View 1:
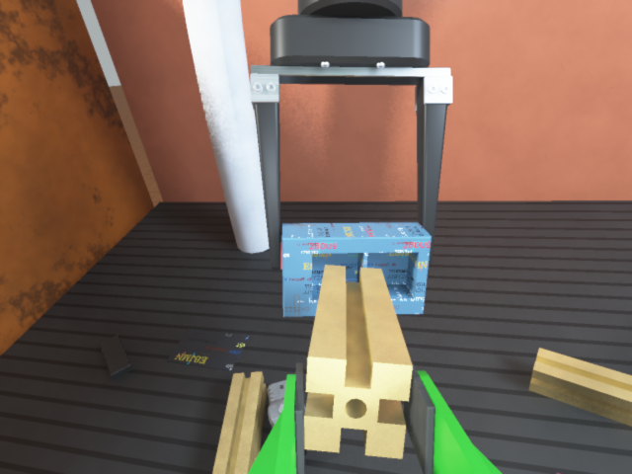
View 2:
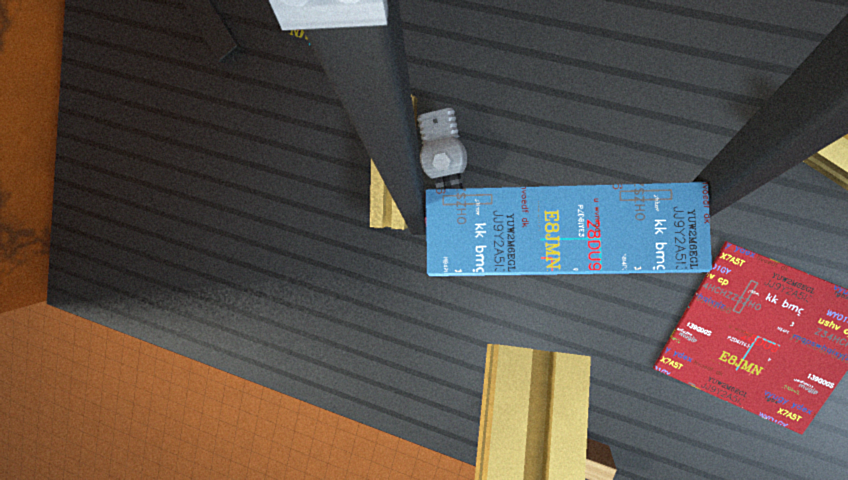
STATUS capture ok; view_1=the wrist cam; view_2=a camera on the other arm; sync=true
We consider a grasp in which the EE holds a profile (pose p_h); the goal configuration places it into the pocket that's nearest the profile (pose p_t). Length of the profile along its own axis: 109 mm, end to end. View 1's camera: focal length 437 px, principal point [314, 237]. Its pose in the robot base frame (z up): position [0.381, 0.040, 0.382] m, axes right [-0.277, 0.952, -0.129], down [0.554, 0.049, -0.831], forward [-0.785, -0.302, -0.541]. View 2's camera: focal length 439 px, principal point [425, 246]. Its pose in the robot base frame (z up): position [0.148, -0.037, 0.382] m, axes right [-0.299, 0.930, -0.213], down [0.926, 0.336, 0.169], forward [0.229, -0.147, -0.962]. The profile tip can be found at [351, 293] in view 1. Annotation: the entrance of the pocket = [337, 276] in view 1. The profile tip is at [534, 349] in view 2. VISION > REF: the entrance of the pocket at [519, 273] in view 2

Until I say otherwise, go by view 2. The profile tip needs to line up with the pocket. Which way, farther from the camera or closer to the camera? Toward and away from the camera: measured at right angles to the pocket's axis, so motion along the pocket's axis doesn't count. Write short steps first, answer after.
View 2: leading end at [534, 349], pocket at [519, 273]
View 1: leading end at [351, 293], pocket at [337, 276]
Let g be the gap along the axis, d the offset away from view 2's camera, and s the offset to the right in view 2
s ≈ 4.7 mm
In view 2 it looks 27.4 mm out along the axis: 1.0 g - 0.01 d = 27.4
In view 1 it looks 10.5 mm out along the axis: 0.44 g + 0.9 d + 0.09 s = 10.5
Solving: g = 27.4 mm, d = -2.2 mm
Answer: farther

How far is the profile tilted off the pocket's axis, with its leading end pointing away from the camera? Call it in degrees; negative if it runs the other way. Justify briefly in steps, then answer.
Leading end at [534, 349]
30 mm back along its center line: [527, 437]
If it were straight, that would be at [536, 434]
The difference has a component of 5.7 px closer to the camera
At about 1.05 px/mm, that's 5.7 / 1.05 = 5.4 mm
Its rear end leans asin(5.4 / 30) = 10° that way, so its leading end points farther from the camera
Answer: +10

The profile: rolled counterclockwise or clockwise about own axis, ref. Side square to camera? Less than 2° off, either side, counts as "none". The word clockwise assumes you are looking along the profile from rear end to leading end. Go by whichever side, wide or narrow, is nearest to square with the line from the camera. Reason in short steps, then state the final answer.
Across its leading end, its midline runs from [492, 344] to [575, 354]
Square to the camera, that would run from [492, 344] to [577, 355]
So it's rolled about 13° clockwise
Answer: clockwise

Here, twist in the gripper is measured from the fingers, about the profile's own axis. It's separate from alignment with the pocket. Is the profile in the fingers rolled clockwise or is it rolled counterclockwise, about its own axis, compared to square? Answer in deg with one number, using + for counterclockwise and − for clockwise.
-5

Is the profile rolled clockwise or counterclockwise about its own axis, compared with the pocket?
clockwise

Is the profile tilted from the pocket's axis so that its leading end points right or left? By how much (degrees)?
right, 6°
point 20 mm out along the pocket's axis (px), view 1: [341, 292]
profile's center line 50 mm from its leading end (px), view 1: [352, 329]
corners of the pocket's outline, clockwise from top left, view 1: [312, 253], [364, 252], [361, 299], [311, 300]
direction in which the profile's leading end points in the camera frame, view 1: [0.07, -0.18, 0.98]
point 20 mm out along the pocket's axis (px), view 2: [520, 328]
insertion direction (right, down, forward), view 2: [-0.01, -1.00, 0.05]
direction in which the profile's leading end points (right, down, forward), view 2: [0.13, -0.97, 0.21]
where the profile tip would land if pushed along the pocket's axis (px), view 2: [532, 273]
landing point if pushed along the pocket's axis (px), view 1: [344, 272]

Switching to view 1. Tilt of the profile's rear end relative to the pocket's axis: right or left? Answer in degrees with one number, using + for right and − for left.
-5

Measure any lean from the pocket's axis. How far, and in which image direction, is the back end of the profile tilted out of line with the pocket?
5° to the left
